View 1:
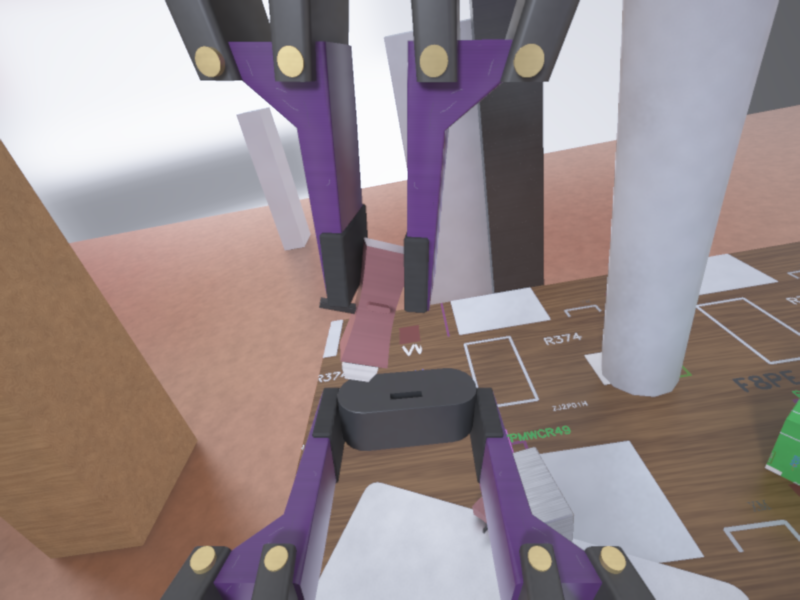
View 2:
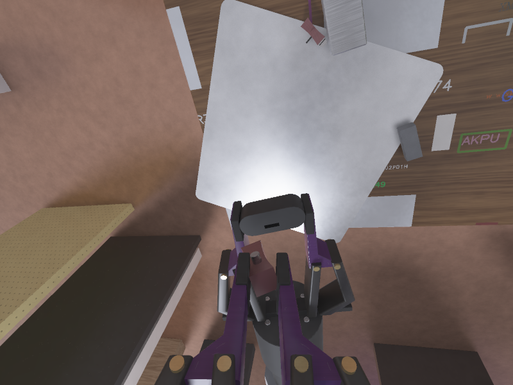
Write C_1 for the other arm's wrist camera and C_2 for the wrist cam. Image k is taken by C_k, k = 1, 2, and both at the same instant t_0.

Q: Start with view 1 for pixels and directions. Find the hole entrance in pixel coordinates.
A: [406, 395]
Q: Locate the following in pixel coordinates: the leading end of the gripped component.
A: [356, 378]
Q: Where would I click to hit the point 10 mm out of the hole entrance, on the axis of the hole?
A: [405, 369]
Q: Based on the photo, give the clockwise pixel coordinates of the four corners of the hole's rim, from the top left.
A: [389, 393], [421, 390], [422, 396], [390, 399]
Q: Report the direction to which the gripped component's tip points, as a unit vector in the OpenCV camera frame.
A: [-0.25, 0.94, 0.25]
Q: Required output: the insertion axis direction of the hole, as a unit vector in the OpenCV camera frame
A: [0.01, 0.88, 0.48]
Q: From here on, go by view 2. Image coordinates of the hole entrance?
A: [271, 225]
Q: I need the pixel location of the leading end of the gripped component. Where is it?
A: [251, 246]
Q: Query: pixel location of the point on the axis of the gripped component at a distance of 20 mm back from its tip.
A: [258, 263]
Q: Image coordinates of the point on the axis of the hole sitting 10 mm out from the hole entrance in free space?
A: [272, 235]
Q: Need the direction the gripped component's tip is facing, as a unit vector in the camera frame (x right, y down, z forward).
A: [-0.21, -0.23, 0.95]
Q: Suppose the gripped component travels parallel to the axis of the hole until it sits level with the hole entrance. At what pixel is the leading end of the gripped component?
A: [252, 234]
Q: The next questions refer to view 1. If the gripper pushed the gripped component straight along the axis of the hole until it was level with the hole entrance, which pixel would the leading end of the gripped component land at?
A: [359, 409]
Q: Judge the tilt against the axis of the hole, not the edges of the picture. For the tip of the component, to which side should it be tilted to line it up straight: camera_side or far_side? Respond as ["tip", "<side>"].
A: ["tip", "far_side"]
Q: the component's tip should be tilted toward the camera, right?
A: no
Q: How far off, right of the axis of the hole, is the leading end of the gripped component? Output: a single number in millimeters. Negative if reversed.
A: -13.8
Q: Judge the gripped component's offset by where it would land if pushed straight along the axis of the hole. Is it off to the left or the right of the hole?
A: left
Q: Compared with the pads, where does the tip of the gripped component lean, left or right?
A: Left
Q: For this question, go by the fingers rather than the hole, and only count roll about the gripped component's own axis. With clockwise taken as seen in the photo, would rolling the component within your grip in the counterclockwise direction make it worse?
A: Yes
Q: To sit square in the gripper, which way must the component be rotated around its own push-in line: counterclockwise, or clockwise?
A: It must be rotated clockwise, by 18 degrees.
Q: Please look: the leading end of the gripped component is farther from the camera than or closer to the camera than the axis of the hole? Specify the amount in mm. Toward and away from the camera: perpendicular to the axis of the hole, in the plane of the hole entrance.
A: 4.6 mm closer
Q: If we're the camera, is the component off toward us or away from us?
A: toward us
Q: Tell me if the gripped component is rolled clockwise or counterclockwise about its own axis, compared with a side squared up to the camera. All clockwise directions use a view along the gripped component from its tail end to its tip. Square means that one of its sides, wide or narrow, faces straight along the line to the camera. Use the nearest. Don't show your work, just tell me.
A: Counterclockwise
